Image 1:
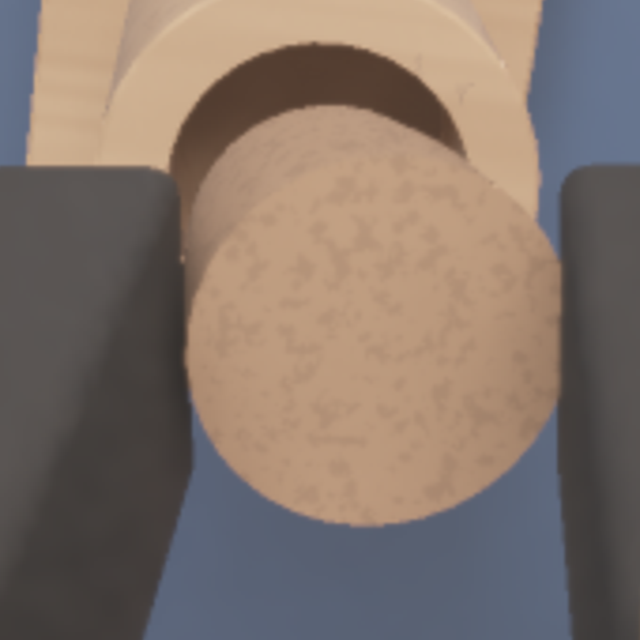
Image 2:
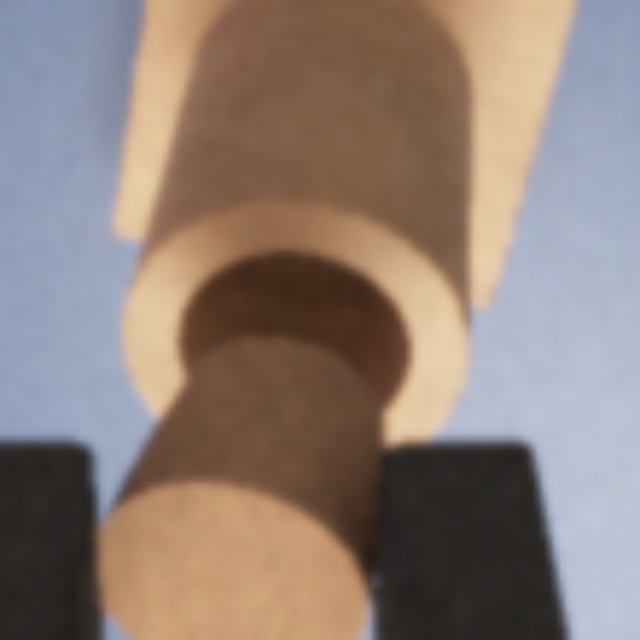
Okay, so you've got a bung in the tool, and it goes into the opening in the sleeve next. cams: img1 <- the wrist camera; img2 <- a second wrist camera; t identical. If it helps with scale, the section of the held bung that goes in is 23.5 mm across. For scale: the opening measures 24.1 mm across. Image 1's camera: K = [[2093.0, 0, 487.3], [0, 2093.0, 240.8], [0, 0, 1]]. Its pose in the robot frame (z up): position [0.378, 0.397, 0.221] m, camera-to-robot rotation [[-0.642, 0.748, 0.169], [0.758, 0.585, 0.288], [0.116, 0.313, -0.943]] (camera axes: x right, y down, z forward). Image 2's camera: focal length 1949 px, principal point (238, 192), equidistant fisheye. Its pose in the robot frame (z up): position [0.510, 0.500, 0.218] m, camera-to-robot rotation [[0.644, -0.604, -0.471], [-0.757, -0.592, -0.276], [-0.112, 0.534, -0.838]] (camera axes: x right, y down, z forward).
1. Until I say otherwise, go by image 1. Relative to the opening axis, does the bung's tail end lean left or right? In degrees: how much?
Right, 7°
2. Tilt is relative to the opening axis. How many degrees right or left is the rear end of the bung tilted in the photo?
7° right.
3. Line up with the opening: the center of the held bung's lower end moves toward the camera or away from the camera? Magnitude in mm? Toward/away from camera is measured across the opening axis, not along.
Toward, 0.2 mm
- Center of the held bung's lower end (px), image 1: (326, 240)
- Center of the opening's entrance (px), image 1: (319, 191)
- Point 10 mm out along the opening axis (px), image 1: (324, 230)
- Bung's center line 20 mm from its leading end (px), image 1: (374, 327)
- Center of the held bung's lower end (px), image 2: (282, 421)
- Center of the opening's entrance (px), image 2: (293, 349)
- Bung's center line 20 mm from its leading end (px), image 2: (236, 564)
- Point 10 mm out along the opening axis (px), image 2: (284, 411)
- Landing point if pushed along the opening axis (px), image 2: (293, 348)
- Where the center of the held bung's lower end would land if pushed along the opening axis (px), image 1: (319, 193)
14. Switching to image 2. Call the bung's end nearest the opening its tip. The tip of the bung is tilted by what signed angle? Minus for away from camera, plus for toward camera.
+2°
